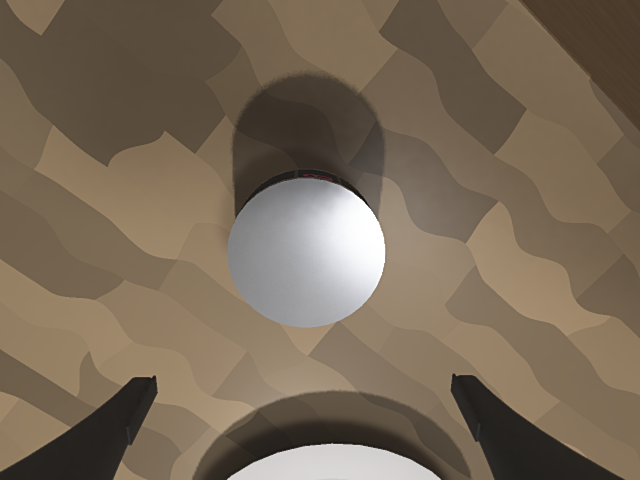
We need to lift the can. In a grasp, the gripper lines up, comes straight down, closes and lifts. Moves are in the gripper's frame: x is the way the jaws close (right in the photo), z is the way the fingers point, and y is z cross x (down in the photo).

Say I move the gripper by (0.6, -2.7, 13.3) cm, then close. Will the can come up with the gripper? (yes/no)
no
